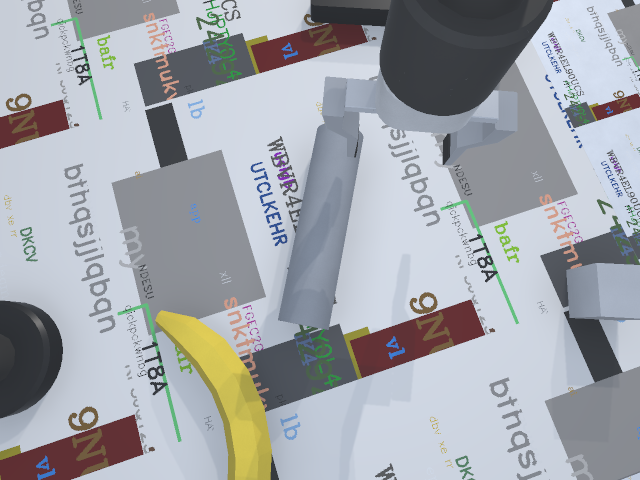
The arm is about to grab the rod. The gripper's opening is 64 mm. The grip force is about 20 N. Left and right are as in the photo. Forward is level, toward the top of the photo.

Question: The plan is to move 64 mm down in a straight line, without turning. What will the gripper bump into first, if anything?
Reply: The rod
